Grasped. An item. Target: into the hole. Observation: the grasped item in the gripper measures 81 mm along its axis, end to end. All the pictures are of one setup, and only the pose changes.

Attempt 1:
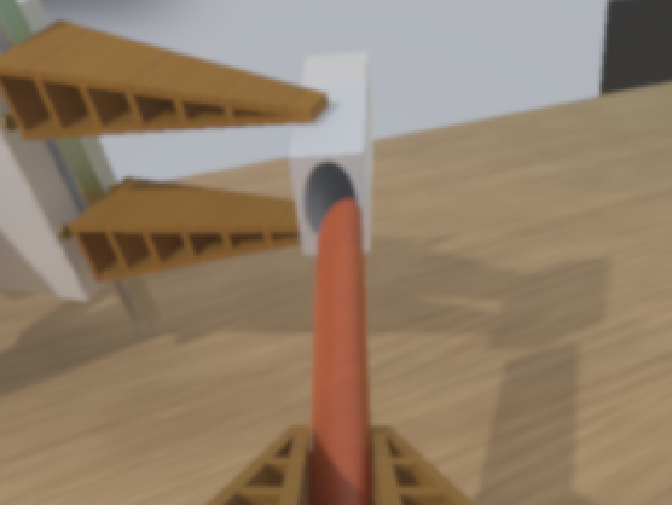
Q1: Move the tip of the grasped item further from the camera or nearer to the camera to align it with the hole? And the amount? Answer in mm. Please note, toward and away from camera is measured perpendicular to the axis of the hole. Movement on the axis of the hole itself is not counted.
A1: 2.1 mm nearer
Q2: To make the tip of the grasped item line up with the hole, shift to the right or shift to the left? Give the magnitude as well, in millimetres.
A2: 2.3 mm left
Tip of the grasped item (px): (339, 235)

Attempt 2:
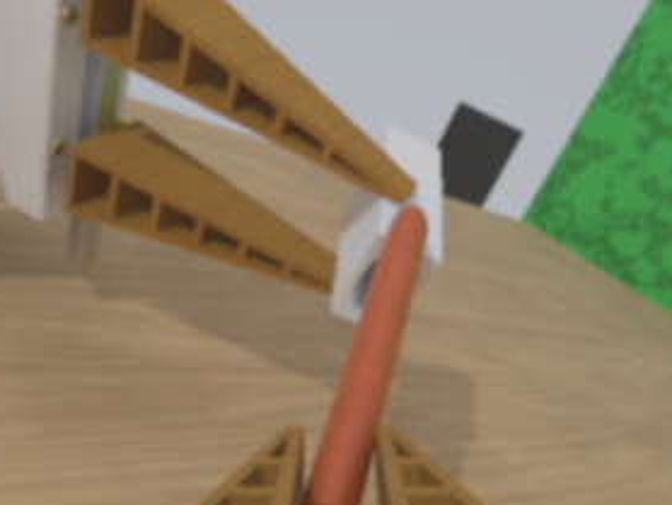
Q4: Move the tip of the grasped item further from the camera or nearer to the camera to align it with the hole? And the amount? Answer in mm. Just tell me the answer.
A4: 13.6 mm further
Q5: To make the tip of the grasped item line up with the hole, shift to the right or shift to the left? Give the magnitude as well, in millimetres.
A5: 4.3 mm left
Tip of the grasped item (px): (405, 241)

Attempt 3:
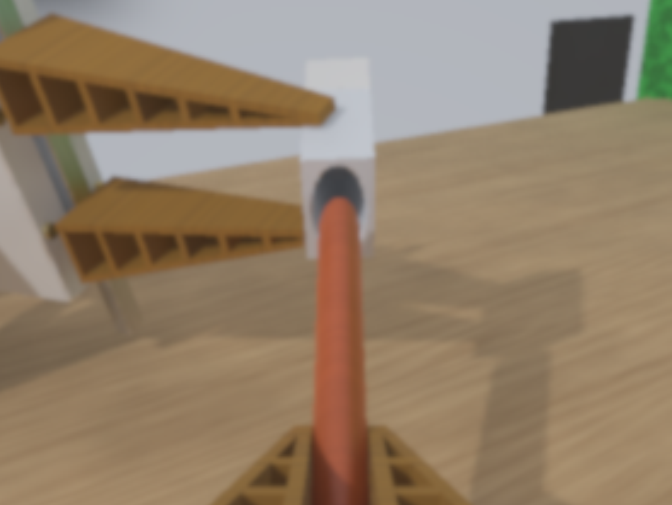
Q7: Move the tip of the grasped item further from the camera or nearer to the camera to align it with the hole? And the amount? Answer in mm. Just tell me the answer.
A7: 2.0 mm nearer
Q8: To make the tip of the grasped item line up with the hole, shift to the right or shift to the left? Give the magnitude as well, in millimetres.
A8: 0.1 mm left
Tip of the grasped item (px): (339, 235)

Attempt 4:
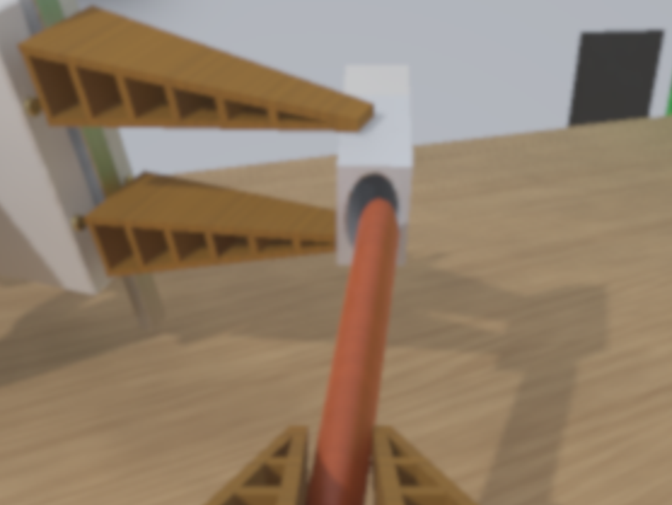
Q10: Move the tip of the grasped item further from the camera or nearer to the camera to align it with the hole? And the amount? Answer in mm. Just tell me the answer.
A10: 1.7 mm nearer
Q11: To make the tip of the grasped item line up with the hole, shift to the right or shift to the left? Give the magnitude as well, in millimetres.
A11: 1.3 mm left
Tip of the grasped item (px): (378, 237)

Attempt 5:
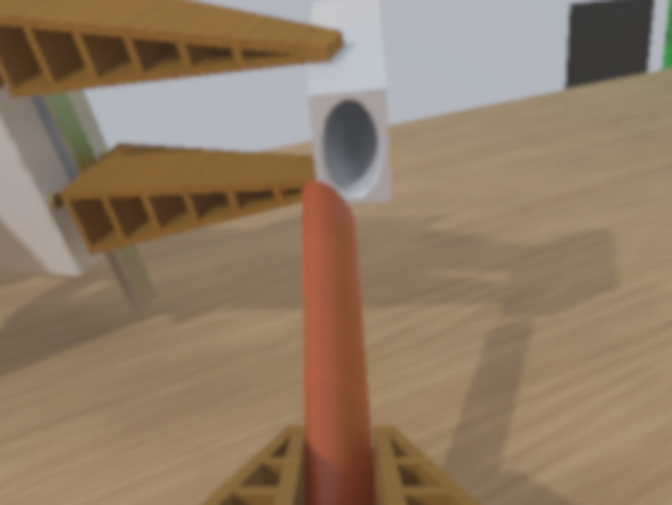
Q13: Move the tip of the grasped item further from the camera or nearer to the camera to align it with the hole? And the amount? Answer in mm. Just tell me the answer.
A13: 10.9 mm nearer
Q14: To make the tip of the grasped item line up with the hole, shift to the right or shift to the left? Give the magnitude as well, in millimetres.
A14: 4.6 mm right
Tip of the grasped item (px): (329, 214)

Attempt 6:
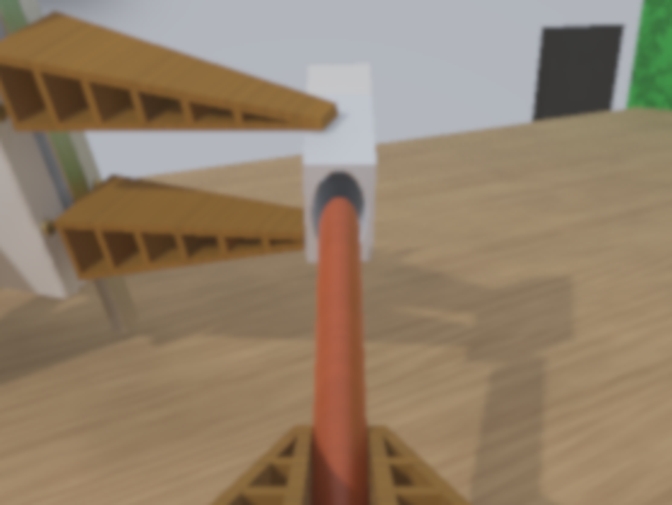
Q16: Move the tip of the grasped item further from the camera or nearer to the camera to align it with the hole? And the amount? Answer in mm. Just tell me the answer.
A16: 0.0 mm
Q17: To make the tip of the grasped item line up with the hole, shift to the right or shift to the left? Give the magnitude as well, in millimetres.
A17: 0.0 mm
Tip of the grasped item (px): (339, 235)

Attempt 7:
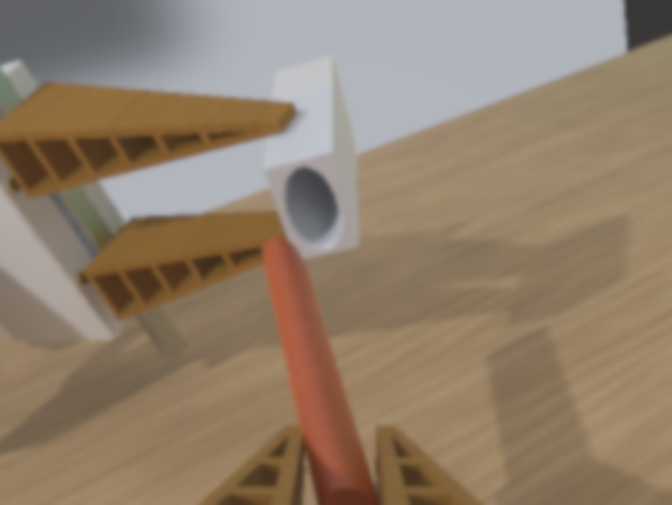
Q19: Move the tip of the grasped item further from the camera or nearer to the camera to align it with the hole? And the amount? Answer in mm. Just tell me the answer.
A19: 8.3 mm nearer
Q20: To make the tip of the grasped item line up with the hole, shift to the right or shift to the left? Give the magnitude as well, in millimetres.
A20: 5.2 mm right
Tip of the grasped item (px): (286, 271)

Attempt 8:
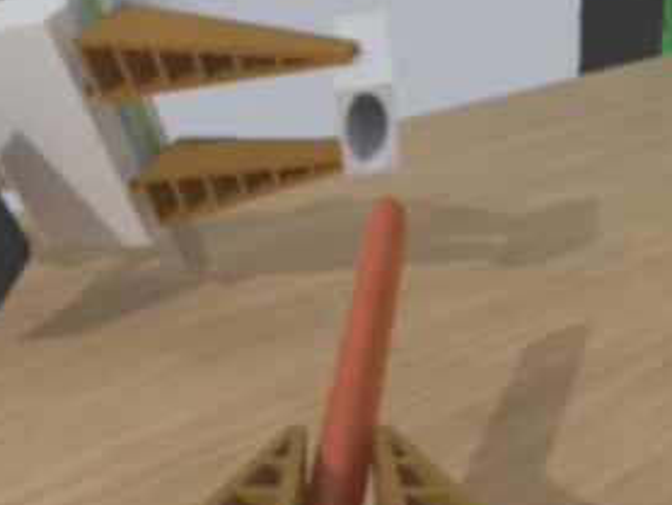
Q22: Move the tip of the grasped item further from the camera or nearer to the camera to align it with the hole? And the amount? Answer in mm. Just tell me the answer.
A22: 6.7 mm further
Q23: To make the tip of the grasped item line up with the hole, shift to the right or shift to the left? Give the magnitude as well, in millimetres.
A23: 2.9 mm left
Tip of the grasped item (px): (386, 233)
